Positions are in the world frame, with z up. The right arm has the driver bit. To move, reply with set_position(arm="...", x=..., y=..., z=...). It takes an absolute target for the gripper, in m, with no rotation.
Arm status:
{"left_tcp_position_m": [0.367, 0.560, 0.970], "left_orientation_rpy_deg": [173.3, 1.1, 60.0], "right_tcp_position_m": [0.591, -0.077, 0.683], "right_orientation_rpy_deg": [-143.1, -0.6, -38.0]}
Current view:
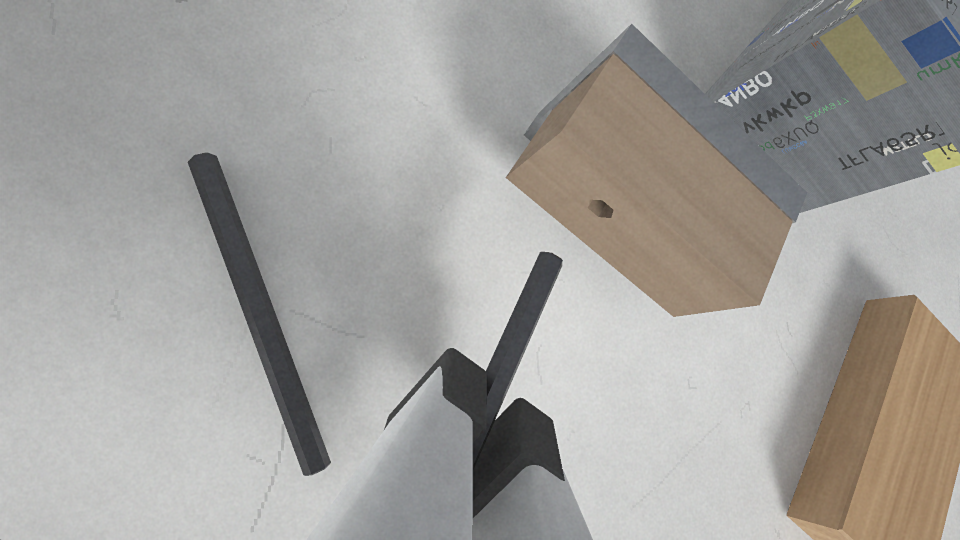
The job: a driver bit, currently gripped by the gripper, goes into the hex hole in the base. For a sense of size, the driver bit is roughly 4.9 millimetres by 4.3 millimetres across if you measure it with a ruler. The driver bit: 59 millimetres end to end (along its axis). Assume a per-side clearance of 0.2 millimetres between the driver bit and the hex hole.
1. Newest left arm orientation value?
[173.3, 1.1, 60.0]
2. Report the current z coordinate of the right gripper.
0.683
